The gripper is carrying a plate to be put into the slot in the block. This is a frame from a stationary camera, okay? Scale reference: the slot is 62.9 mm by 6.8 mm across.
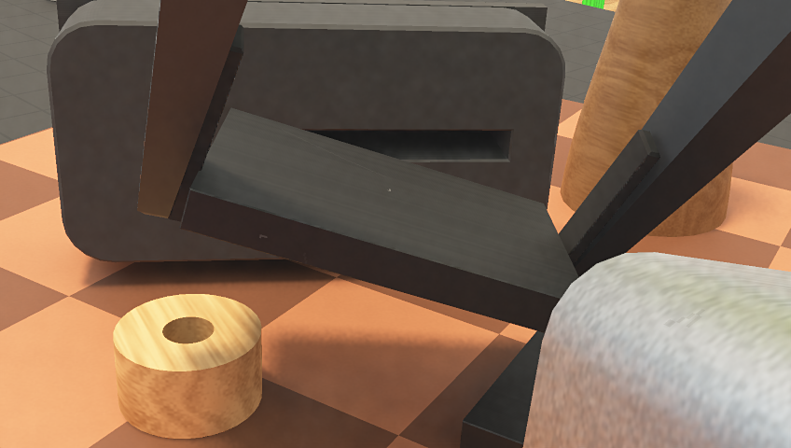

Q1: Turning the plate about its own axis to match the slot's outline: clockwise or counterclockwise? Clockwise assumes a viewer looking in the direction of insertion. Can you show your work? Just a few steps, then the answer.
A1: Across its leading end, its midline runs from [226, 123] to [537, 218]
Matched to the slot, that would run from [221, 165] to [548, 178]
So it's rolled about 15° clockwise
So: Counterclockwise
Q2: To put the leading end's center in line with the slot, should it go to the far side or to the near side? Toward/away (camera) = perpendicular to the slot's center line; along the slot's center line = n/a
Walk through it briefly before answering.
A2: Leading end at [385, 171], slot at [369, 145]
Gap along the axis ≈ 25.9 mm
Pushed straight in, it lands at [369, 125]
Its miss has a component of 19.2 px to the near side
Scale that way ≈ 4.32 px/mm
Offset = 19.2 / 4.32 = 4.4 mm
So: Far side
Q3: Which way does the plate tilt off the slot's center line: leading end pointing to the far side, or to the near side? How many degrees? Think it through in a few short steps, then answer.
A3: If it were straight, the plate would be seen about 24° from end-on
It's seen about 19° from end-on
Its back end leans 24 - 19 = 5° to the near side, so its leading end points to the far side
So: 5° to the far side
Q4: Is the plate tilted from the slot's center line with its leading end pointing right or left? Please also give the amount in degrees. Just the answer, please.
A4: 5° right
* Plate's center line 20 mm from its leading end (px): [387, 209]
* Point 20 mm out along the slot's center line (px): [382, 182]
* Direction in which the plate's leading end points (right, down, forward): [-0.03, -0.37, 0.93]
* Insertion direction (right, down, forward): [-0.15, -0.43, 0.89]
